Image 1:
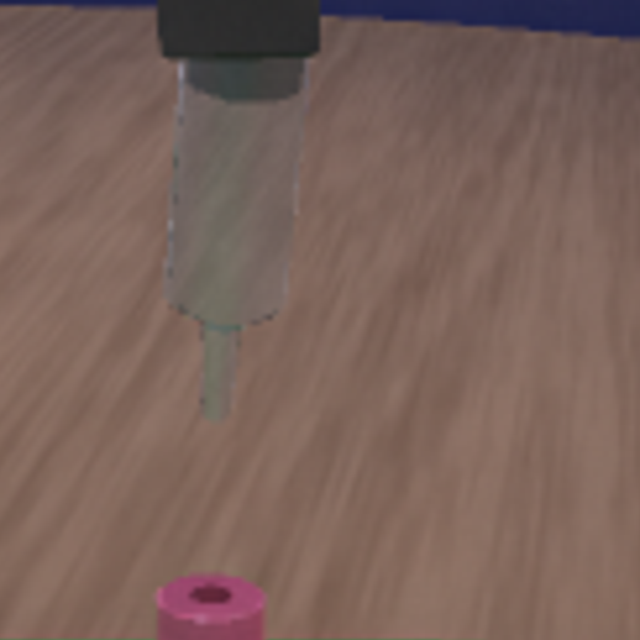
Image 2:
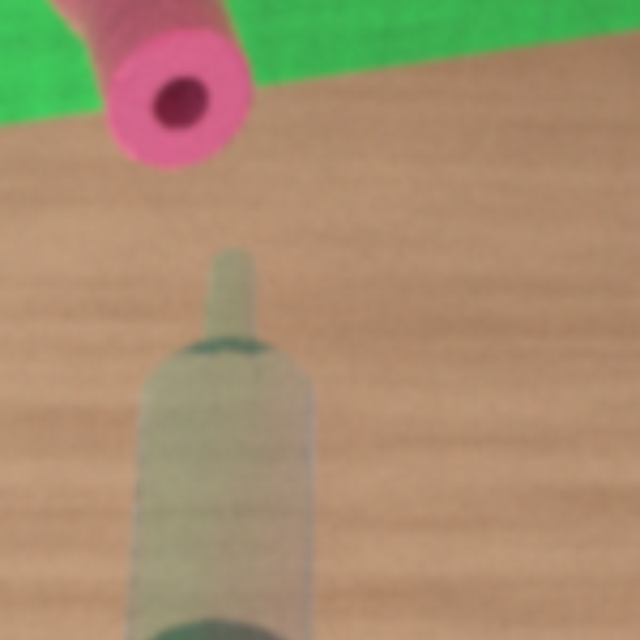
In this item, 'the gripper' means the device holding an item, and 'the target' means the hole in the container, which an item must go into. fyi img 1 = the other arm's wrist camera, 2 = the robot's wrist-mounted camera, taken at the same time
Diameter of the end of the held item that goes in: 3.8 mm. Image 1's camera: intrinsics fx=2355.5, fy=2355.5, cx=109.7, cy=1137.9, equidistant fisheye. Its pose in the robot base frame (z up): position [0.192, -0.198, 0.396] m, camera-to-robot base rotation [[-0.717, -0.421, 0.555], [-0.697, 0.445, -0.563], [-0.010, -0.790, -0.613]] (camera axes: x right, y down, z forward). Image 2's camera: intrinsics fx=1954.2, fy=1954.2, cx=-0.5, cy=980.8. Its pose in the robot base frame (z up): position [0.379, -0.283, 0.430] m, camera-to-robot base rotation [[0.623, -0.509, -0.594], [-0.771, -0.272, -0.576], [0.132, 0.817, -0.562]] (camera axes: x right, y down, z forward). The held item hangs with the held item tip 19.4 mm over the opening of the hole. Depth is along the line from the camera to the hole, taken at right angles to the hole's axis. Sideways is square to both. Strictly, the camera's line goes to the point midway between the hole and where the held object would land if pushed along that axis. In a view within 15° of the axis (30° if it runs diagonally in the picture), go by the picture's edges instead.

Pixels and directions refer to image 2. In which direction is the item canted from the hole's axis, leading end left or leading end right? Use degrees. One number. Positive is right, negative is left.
13
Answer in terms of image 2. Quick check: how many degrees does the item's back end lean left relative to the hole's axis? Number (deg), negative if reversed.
13
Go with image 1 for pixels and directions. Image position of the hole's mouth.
(210, 594)
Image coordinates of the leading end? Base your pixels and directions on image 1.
(215, 413)
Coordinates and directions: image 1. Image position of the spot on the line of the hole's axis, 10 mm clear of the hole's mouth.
(211, 502)
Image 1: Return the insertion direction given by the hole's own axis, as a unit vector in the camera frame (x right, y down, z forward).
[0.01, 0.79, 0.61]
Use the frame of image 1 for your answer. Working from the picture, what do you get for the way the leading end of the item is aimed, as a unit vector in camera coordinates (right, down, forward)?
[-0.04, 0.63, 0.77]
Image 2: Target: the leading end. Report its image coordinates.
(233, 266)
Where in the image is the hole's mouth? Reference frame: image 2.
(180, 103)
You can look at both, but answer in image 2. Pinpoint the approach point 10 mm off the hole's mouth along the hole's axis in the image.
(206, 183)
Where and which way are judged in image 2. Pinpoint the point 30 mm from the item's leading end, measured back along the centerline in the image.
(219, 601)
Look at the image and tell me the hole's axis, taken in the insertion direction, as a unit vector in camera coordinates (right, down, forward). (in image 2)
[-0.13, -0.82, 0.56]
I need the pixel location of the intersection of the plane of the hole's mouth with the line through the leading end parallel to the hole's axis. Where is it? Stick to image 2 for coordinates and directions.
(181, 106)
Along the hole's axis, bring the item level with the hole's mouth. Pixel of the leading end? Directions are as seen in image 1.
(213, 594)
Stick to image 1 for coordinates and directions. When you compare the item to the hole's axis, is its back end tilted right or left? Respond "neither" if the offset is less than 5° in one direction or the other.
neither
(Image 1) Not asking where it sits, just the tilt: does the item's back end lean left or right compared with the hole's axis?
right
